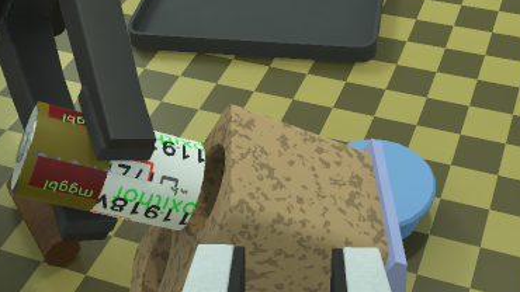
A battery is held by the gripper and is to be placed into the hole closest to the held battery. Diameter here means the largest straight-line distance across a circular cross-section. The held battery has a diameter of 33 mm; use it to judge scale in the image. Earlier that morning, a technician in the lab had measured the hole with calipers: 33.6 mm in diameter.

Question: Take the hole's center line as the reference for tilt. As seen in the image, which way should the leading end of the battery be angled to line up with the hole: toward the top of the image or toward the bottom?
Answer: bottom
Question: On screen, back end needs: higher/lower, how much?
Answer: Higher, 4°
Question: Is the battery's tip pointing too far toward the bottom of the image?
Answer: No
